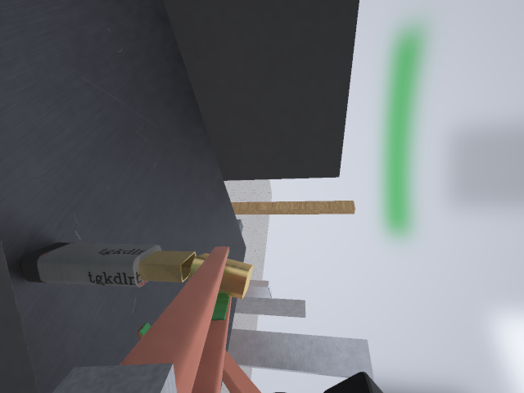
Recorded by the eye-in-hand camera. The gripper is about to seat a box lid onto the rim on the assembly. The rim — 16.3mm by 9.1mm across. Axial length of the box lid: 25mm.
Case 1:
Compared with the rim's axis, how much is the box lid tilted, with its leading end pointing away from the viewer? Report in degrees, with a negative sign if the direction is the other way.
-8

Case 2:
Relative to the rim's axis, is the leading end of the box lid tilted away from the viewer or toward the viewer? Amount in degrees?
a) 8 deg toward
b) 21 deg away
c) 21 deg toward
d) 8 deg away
a

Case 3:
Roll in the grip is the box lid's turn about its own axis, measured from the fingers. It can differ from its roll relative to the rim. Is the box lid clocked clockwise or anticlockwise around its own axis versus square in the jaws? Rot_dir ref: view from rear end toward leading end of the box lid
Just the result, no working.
Clockwise

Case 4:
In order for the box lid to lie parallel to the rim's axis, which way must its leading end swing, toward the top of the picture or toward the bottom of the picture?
Down

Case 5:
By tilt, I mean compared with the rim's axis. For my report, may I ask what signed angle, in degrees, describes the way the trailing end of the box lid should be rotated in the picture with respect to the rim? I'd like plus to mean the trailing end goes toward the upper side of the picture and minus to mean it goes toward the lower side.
+12°

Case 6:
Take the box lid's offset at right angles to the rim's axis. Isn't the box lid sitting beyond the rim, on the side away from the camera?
No

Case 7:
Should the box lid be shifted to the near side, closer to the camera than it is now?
No

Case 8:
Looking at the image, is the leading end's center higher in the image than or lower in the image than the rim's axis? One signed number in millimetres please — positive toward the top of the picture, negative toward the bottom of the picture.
-0.6

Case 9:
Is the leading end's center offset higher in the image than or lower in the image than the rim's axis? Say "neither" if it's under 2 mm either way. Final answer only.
neither

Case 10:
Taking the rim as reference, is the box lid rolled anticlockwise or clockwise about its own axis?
Clockwise

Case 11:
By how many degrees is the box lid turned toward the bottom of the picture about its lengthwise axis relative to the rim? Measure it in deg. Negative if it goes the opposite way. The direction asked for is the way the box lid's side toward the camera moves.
-18

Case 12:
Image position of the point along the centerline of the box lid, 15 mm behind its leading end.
(227, 275)

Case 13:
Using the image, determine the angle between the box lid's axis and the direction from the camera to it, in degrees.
74 deg

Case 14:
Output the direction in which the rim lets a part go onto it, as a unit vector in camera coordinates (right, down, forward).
[-0.98, 0.02, 0.18]

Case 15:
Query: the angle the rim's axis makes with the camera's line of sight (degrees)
64 deg

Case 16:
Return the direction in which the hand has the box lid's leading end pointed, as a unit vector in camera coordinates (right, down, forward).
[-0.97, -0.22, 0.10]

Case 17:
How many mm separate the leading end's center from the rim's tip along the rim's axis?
5.6 mm

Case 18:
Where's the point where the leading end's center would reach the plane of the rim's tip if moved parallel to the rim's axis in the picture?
(186, 267)
